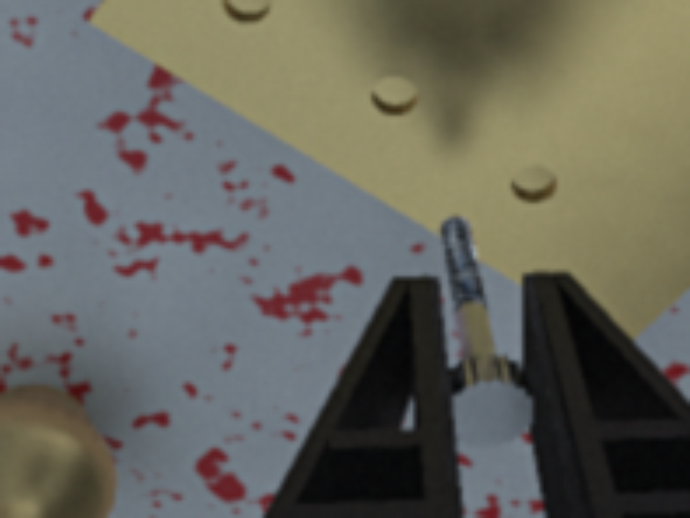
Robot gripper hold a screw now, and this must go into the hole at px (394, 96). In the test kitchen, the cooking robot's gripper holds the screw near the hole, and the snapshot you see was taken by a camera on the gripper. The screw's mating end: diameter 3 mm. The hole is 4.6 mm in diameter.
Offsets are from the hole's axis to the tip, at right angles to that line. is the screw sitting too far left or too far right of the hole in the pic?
too far right

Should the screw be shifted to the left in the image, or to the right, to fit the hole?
It should be shifted to the left.

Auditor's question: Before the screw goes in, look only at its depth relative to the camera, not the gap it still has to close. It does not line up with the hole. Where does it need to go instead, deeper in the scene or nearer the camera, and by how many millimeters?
Nearer the camera, 10.2 mm

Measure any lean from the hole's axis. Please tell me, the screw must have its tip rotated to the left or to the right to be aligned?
To the right.

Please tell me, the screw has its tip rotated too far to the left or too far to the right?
Too far to the left.

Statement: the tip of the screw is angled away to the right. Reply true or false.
false
